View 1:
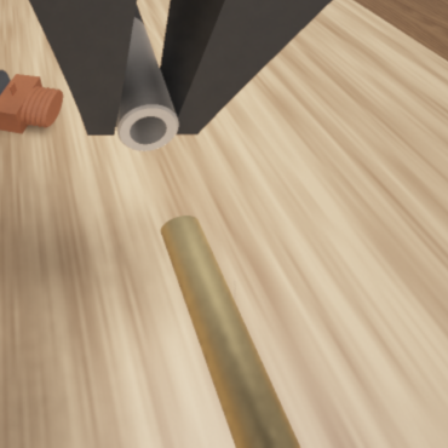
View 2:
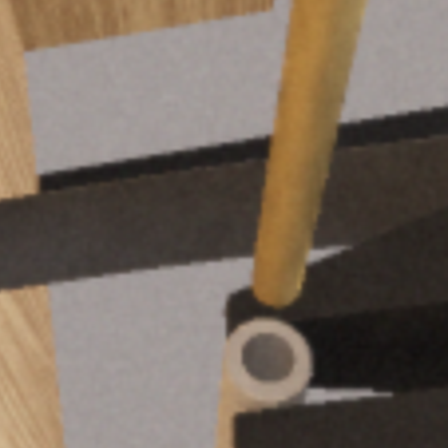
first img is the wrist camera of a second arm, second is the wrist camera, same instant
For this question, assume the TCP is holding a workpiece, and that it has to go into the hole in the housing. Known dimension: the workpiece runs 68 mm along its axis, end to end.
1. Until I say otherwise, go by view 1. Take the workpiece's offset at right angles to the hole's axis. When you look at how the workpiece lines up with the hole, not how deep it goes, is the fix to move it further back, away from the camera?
No
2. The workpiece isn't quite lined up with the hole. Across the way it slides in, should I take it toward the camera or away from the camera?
toward
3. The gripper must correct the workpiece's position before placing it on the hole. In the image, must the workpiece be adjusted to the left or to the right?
To the left
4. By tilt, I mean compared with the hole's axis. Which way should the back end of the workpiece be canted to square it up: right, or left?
It should be canted left.
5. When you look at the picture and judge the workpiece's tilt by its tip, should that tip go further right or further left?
The tip should go further right.
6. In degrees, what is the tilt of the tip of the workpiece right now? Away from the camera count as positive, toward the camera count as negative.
-3°
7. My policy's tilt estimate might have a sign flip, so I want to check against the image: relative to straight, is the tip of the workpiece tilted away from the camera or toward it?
The tip is tilted toward the camera.
